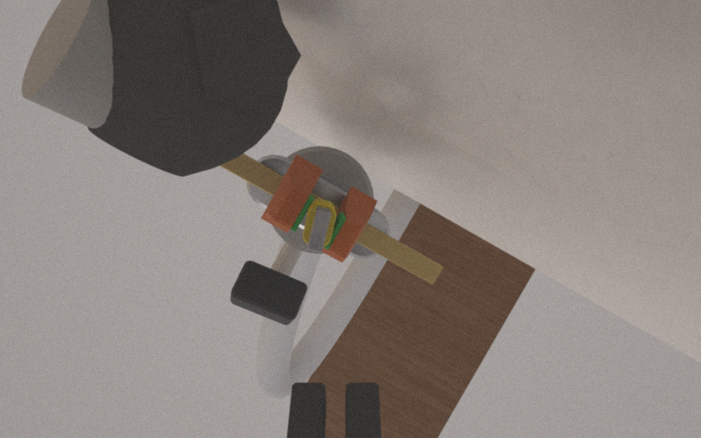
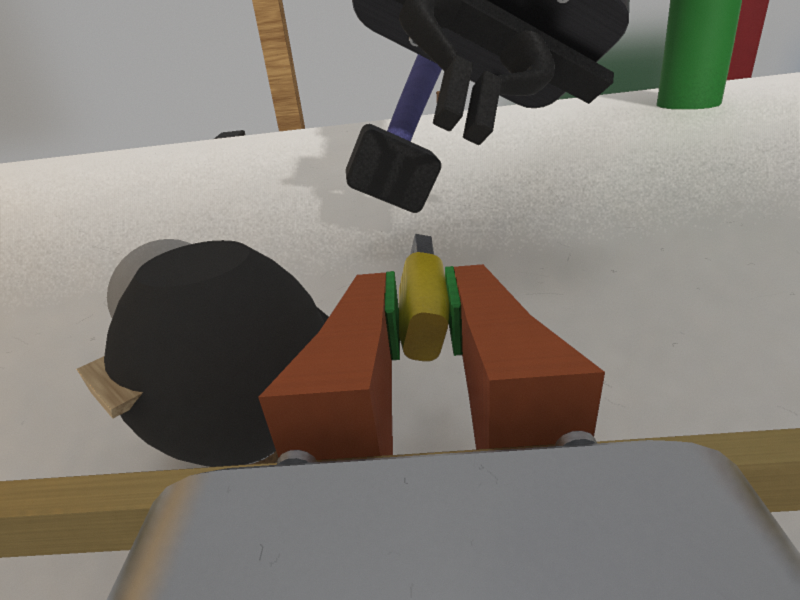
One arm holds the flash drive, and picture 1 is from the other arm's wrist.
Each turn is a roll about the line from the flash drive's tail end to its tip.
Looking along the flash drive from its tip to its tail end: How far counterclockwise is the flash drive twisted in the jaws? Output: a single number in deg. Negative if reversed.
+16
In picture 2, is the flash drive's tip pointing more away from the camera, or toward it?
Away
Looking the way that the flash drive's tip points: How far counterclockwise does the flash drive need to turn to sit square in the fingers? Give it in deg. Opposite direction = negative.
+16
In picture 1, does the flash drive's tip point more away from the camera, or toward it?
Toward
